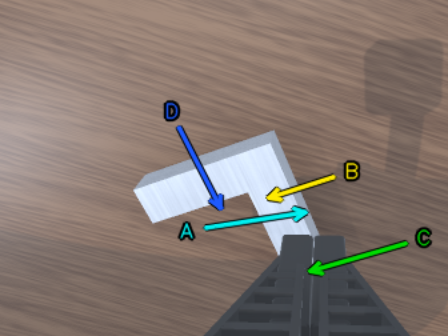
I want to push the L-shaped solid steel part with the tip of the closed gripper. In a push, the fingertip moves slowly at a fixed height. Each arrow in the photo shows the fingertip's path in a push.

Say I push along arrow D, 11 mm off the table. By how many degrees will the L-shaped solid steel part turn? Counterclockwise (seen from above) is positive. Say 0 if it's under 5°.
17

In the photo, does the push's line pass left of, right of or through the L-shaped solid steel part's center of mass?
Left of it

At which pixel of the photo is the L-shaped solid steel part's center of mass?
(250, 201)

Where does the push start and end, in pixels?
From (179, 127) to (220, 207)
